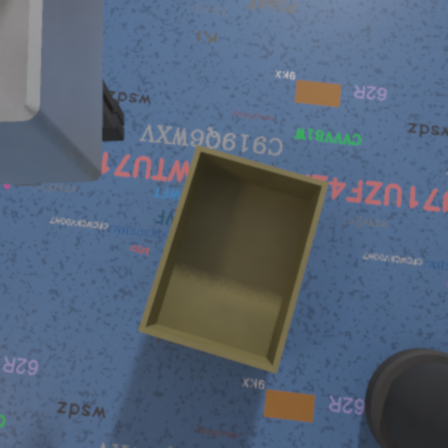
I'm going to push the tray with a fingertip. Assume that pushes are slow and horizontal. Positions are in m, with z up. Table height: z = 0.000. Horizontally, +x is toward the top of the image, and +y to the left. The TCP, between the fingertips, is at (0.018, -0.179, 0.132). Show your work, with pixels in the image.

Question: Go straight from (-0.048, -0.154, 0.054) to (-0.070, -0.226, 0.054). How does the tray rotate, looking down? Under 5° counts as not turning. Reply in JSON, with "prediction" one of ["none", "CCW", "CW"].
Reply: Center of mass: (234, 259)
Path: (98, 254) to (199, 284)
Looking along the push, its line passes 0.027 m right of the center of mass.
Pushing on the right turns it counterclockwise.
Answer: {"prediction": "CCW"}
